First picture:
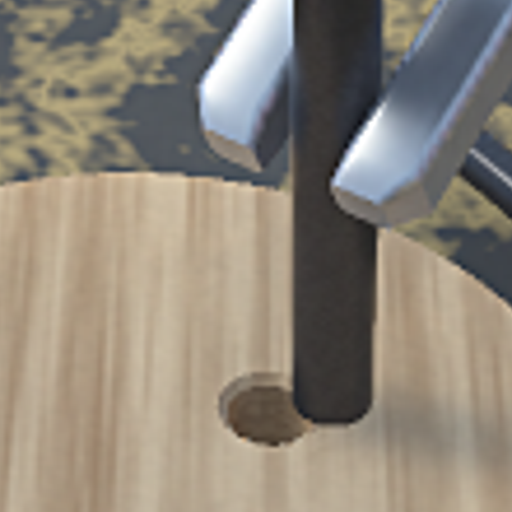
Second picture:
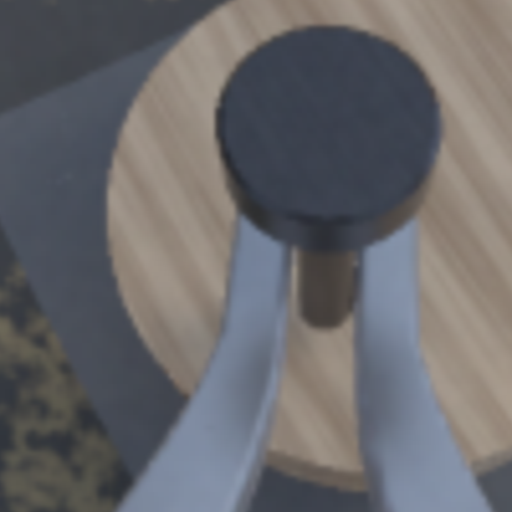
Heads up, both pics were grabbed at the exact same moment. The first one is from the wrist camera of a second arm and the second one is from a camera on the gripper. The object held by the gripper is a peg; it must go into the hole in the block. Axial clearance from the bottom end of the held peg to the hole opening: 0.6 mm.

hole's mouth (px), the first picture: (270, 408)
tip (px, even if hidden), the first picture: (332, 401)
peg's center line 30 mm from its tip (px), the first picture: (338, 21)
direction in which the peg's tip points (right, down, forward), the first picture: [0.07, 0.76, 0.64]
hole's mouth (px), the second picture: (357, 289)
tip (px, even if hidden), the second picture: (324, 308)
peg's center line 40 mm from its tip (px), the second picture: (328, 150)
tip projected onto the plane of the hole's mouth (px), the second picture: (324, 309)
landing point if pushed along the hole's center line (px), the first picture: (331, 408)
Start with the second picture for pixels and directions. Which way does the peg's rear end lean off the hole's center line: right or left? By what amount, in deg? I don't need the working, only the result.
right, 1°
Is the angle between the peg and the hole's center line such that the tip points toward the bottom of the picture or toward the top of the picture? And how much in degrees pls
down, 4°
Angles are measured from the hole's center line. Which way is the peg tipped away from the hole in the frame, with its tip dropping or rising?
dropping
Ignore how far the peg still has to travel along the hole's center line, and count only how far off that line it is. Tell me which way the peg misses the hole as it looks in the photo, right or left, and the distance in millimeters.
Left, 3.0 millimeters
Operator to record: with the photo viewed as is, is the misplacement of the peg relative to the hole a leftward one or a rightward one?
Leftward
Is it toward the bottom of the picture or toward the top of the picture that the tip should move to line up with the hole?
up
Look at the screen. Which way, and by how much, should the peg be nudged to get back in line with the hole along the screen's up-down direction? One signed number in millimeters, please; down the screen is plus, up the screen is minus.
-2.1 mm
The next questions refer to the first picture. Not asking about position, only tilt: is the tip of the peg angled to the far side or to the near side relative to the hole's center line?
far side
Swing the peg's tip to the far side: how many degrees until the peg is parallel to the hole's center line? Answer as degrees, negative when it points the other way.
-3
